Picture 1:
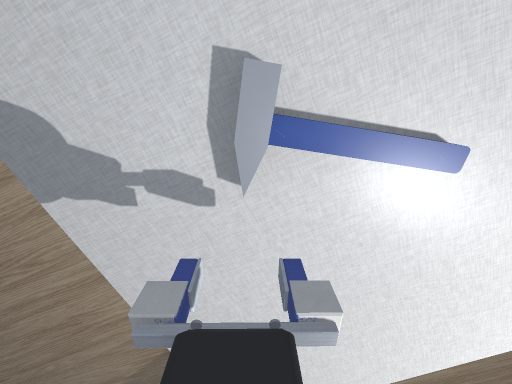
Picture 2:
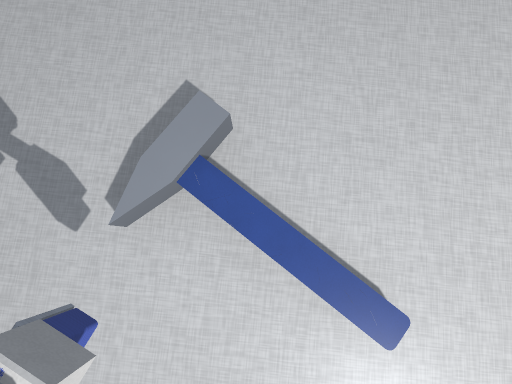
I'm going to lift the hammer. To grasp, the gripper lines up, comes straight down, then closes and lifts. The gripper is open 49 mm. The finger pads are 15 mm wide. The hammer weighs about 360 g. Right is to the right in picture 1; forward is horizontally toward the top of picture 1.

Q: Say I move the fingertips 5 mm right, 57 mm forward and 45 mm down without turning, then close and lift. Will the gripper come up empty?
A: No

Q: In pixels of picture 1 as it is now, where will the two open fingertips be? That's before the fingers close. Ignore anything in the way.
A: (214, 163) and (280, 164)

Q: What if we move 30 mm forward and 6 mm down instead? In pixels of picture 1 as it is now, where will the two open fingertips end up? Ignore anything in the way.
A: (200, 222) and (279, 222)

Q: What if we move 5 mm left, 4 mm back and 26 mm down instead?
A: (204, 247) and (268, 247)

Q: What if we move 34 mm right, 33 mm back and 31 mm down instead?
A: (255, 273) and (313, 273)

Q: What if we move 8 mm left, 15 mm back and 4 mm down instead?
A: (194, 281) and (266, 281)

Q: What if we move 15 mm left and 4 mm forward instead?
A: (178, 262) and (254, 262)

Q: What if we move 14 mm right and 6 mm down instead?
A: (225, 261) and (297, 261)

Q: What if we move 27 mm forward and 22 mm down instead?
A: (205, 215) and (276, 215)

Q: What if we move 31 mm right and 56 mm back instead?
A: (251, 327) and (317, 327)
